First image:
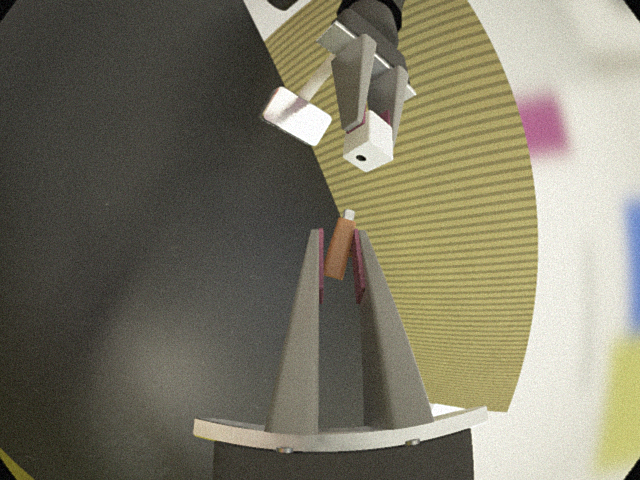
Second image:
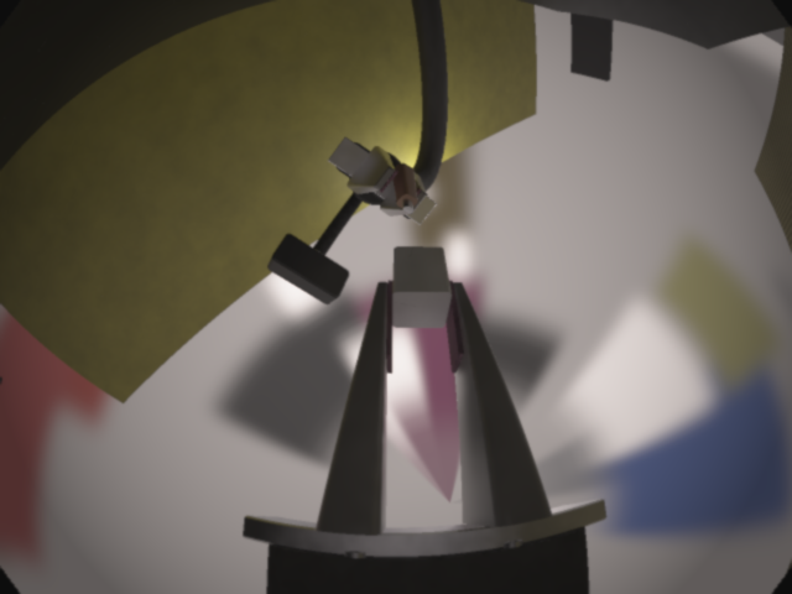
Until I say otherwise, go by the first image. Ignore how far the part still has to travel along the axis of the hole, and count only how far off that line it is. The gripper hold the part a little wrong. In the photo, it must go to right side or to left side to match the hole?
Right side
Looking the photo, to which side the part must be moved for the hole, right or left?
Right
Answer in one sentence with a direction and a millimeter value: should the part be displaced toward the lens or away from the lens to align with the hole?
It should be displaced 2 mm toward the lens.
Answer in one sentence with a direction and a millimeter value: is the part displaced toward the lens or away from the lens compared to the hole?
It is displaced 2 mm away from the lens.
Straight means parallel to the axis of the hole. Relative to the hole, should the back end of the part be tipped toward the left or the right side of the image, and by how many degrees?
Toward the right side, 9.1 degrees
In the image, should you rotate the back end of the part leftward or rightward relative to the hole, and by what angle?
Rightward, 9.1°
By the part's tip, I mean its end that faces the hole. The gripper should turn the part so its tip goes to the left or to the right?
So the tip goes to the left.
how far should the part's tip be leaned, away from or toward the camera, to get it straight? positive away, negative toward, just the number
+4.0°
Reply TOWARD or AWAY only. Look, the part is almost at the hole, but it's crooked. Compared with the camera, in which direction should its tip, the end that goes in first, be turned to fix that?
AWAY
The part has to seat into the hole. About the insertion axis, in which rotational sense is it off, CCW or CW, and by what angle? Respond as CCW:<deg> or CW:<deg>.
CCW:37.5
